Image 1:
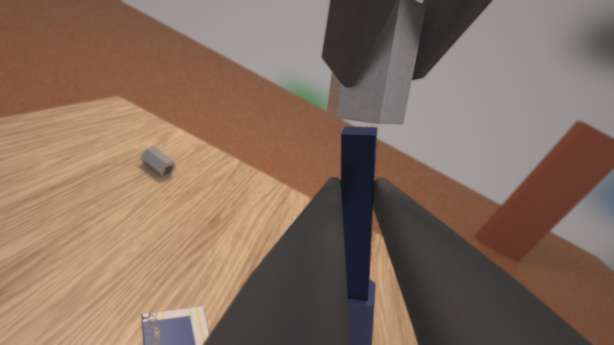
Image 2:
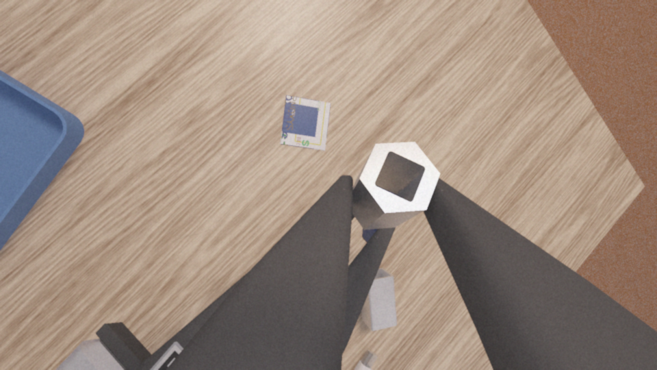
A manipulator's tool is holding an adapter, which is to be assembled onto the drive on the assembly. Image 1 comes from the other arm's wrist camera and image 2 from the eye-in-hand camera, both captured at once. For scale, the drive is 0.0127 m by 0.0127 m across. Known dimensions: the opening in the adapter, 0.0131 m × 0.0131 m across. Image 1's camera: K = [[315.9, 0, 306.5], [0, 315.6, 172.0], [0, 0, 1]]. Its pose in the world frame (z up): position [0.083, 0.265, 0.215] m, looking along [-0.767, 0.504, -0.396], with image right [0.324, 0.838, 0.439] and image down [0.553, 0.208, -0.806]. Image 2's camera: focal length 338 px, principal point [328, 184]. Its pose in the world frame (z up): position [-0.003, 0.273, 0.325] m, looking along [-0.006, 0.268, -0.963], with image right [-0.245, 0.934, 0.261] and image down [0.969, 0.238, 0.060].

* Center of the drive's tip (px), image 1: [359, 130]
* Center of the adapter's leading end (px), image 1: [363, 118]
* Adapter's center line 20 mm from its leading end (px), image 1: [373, 55]
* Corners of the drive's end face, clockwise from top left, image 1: [345, 126], [377, 127], [376, 135], [340, 134]
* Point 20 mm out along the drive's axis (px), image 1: [361, 75]
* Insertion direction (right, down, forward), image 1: [0.03, 0.93, 0.37]
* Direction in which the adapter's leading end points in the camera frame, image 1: [-0.11, 0.96, 0.27]
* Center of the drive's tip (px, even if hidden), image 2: [390, 185]
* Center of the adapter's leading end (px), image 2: [376, 201]
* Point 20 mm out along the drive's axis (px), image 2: [395, 170]
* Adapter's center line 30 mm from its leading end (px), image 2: [396, 180]
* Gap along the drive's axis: 6.9 mm
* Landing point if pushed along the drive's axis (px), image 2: [375, 205]
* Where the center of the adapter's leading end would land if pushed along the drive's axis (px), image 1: [362, 138]
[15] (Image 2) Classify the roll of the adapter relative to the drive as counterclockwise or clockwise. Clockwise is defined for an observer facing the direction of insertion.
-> Counterclockwise
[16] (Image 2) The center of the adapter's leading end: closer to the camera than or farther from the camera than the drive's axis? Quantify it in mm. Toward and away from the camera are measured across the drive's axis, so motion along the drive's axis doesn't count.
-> Closer, 10.5 mm
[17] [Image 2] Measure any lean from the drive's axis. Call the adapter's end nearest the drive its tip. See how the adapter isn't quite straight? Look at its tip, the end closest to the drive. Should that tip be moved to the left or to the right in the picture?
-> Right
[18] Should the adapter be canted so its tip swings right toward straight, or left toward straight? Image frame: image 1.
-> Right
